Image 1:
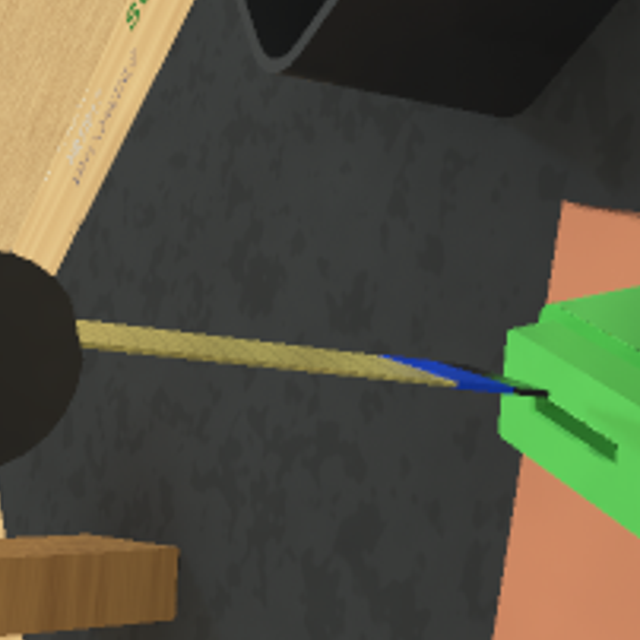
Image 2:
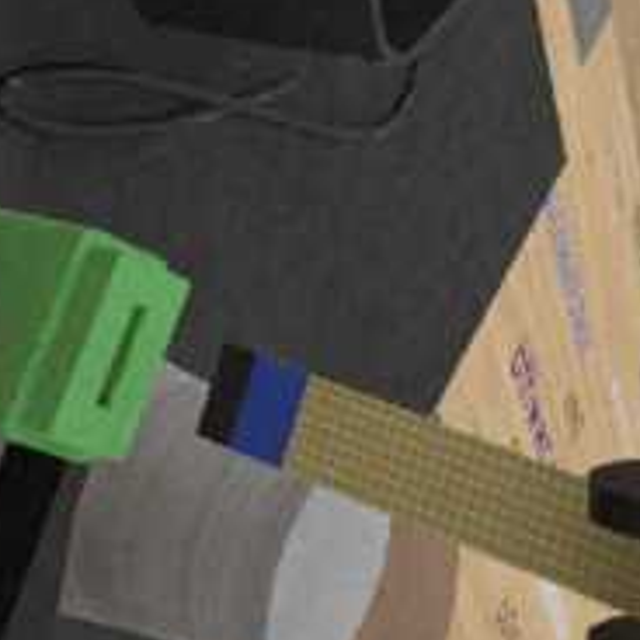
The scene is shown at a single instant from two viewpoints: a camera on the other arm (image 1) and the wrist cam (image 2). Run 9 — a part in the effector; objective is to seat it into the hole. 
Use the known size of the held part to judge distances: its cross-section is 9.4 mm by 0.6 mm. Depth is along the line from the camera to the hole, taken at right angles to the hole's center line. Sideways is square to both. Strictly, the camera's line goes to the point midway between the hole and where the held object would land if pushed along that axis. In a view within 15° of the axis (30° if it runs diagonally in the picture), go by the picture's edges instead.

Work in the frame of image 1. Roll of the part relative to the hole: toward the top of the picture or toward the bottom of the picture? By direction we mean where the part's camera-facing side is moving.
Up
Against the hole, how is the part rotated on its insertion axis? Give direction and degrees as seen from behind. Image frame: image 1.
Anticlockwise 10°
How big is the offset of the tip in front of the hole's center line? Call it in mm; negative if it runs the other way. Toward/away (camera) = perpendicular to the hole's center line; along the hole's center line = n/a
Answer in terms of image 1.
3.1
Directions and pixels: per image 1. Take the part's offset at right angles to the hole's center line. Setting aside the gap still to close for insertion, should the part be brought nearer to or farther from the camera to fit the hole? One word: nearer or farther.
farther
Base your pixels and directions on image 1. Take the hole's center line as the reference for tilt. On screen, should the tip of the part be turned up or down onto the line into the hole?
up
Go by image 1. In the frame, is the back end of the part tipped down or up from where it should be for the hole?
up
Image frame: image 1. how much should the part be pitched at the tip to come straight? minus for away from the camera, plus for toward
+12°
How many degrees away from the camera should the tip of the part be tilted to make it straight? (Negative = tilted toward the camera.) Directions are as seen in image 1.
-12°
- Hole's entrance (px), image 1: [571, 427]
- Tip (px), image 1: [507, 381]
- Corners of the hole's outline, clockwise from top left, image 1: [533, 392], [614, 445], [612, 464], [532, 409]
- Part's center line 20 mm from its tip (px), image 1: [312, 359]
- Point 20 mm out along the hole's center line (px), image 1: [373, 482]
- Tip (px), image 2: [211, 388]
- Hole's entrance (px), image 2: [122, 356]
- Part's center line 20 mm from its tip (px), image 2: [387, 458]
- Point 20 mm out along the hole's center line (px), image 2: [263, 400]
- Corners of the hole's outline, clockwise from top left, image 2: [136, 304], [147, 309], [108, 409], [97, 405]
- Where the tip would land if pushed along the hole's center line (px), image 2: [160, 372]
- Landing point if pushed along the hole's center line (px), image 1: [578, 363]
